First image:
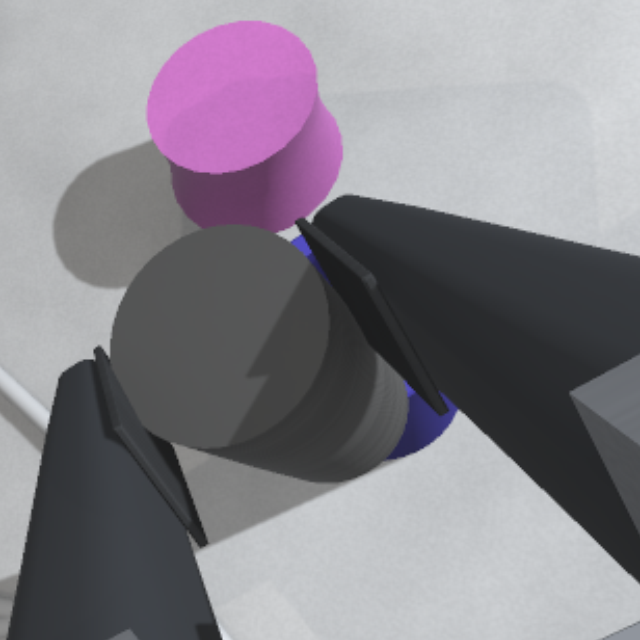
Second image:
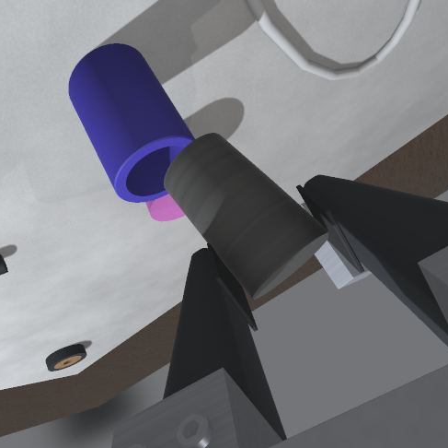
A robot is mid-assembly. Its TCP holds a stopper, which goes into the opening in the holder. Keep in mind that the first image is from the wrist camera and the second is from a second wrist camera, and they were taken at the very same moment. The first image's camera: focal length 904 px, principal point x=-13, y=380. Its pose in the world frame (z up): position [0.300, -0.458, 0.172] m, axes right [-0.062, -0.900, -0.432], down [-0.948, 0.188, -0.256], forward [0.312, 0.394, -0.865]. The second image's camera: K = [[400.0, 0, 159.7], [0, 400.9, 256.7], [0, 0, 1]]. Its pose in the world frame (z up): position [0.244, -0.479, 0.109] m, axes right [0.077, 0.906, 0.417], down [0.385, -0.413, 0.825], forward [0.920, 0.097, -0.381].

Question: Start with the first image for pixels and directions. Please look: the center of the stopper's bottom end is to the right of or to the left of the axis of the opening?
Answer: left
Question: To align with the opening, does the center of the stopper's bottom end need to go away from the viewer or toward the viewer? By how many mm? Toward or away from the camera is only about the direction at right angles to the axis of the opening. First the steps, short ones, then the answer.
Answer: The first image: tip at x=326, y=407, opening at x=355, y=308
The second image: tip at x=194, y=164, opening at x=158, y=172
Let g be the gap along the axis, d the offset away from the first image's camera, and s the offset to the right in the first image
s ≈ -7.3 mm
In the first image it looks -11.3 mm out along the axis: 0.33 g + 0.94 d + 0.07 s = -11.3
In the second image it looks 2.6 mm out along the axis: 0.84 g + 0.54 d - 0.05 s = 2.6
Solving: g = 13.0 mm, d = -16.0 mm
=> away, 16.0 mm
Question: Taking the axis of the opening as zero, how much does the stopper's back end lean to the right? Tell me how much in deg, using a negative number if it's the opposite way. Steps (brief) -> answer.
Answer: Tip at x=326, y=407
30 mm back along its center line: x=232, y=347
If it were straight, that would be at x=293, y=336
The difference has a component of 61.5 px to the left
At about 10.55 px/mm, that's 61.5 / 10.55 = 5.8 mm
Its back end leans asin(5.8 / 30) = 11° that way, so its tip points to the right
=> -11
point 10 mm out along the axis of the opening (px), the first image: x=348, y=284
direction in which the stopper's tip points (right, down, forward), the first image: [0.60, 0.22, 0.77]
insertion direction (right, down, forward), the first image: [0.43, 0.26, 0.86]
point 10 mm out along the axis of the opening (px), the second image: x=173, y=198
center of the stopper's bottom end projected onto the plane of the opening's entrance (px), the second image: x=172, y=128
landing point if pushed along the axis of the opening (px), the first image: x=336, y=429
